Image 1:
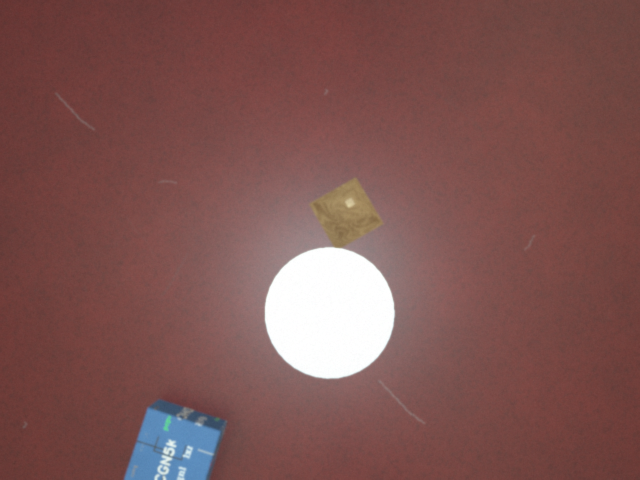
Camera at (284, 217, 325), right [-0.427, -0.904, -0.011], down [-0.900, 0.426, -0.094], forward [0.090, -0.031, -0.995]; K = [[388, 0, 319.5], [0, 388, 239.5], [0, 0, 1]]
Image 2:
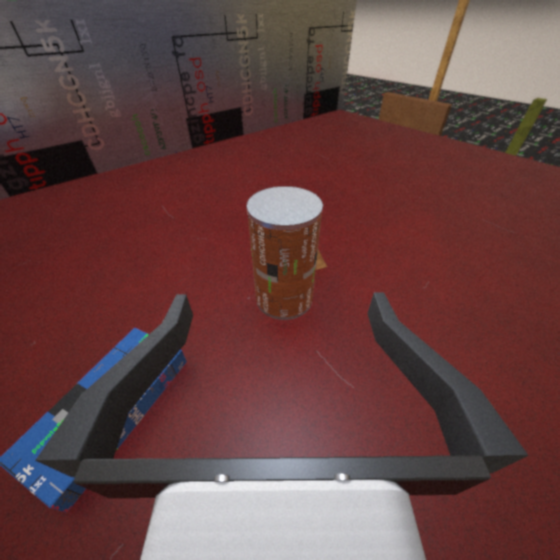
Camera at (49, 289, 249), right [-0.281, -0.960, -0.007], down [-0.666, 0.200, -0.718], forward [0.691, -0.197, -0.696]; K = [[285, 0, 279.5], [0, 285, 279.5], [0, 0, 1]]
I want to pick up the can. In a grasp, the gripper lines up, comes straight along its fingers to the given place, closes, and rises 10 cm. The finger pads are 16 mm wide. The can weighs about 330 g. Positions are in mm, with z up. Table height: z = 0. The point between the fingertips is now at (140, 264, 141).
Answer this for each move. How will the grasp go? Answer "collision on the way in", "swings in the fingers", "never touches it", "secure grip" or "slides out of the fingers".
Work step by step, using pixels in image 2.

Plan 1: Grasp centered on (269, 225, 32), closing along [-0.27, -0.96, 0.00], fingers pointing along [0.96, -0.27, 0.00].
Open fingertips: (240, 277) and (322, 276)
Their height above the table: 32 mm
Way in: clear.
The fingers overlap it by 35 mm from their tips.
Width at the pads: 65 mm
Once gripped, the pads press on it head-on.
Weight: about 330 g
Center of mass: (284, 257)
The pads can hold that.
Answer: secure grip
